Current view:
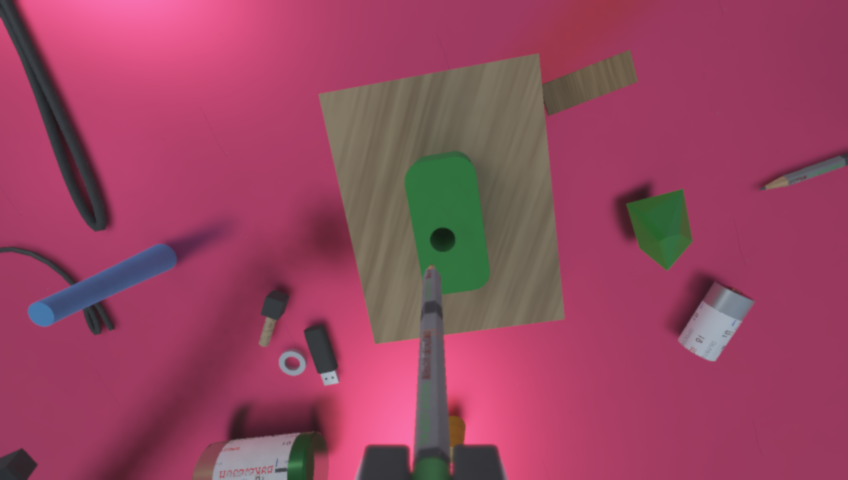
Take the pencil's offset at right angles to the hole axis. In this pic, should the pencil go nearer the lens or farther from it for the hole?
Nearer

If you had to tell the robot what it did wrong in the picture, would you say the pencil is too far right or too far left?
I'd say it's too far left.

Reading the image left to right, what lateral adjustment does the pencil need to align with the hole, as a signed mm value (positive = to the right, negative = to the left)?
+4 mm

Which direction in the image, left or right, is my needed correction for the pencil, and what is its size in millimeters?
Right, 4 mm

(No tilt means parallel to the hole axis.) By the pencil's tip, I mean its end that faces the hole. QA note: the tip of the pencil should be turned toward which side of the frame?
Right

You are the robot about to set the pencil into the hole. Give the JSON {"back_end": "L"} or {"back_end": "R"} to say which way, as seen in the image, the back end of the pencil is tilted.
{"back_end": "R"}
